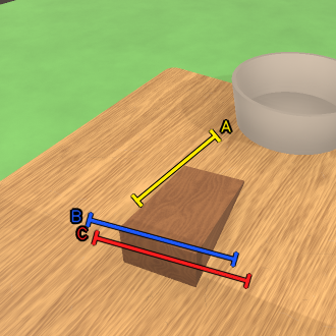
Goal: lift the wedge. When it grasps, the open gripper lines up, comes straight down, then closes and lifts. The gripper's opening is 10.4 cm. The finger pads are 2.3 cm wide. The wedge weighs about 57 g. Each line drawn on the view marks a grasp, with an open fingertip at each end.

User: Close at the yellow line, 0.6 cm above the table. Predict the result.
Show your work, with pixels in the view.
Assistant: Open fingertips: [137, 200] and [215, 135]
Way in: clear.
The fingers overlap it by 0.8 cm from their tips.
They only catch its edge, so the first finger pushes it aside.
Answer: A finger catches its edge, and pushes it aside.
